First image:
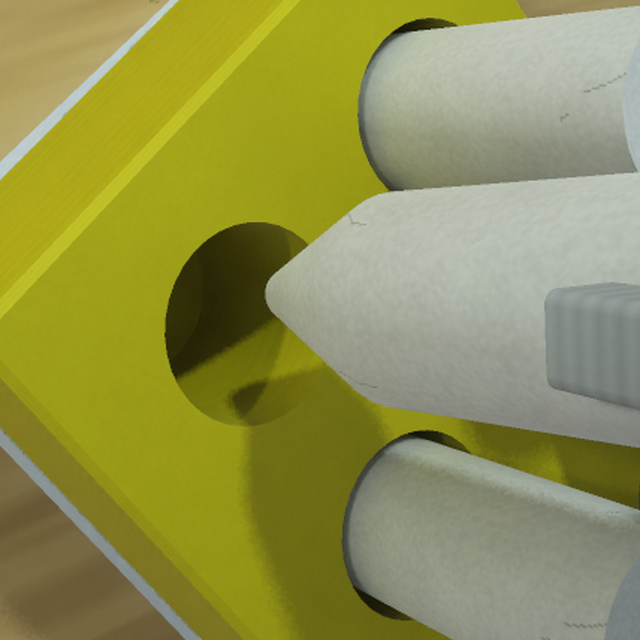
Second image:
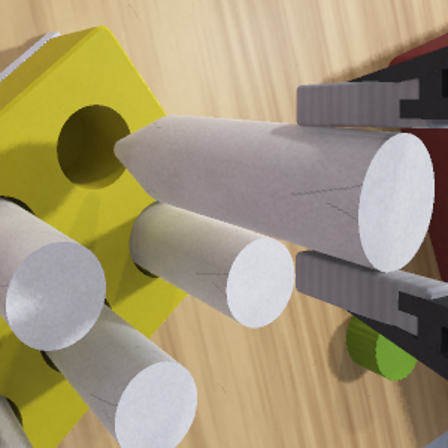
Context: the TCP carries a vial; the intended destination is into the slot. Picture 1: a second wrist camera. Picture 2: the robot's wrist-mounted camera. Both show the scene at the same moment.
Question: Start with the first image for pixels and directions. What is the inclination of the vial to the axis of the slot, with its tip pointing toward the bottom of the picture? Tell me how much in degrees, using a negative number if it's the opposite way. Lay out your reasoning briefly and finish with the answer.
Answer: Tip at [284, 294]
30 mm back along its center line: [472, 301]
If it were straight, that would be at [470, 332]
The difference has a component of 30.2 px toward the top of the picture
At about 10.27 px/mm, that's 30.2 / 10.27 = 2.9 mm
Its tail end leans asin(2.9 / 30) = 6° that way, so its tip points toward the bottom of the picture
Answer: +6
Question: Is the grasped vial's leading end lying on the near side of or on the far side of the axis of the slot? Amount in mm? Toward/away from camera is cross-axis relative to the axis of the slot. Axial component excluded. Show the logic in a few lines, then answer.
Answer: The first image: tip at [284, 294], slot at [253, 324]
The second image: tip at [121, 149], slot at [95, 147]
Let g be the gap along the axis, d the offset away from the first image's camera, and s the offset downward in the first image
s ≈ -4.4 mm
In the first image it looks 2.8 mm out along the axis: 0.59 g + 0.81 d + 0.02 s = 2.8
In the second image it looks -1.1 mm across the axis (down is positive): 1.0 d - 0.08 s = -1.1
Solving: g = 6.9 mm, d = -1.5 mm
Answer: near side, 1.5 mm
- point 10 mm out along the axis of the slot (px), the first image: [302, 336]
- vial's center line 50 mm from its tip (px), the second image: [279, 179]
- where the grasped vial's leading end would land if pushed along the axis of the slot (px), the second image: [109, 146]
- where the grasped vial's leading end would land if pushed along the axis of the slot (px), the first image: [251, 287]
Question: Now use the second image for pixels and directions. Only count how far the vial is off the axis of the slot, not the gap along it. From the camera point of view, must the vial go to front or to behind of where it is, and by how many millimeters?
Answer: To front, 4.6 mm
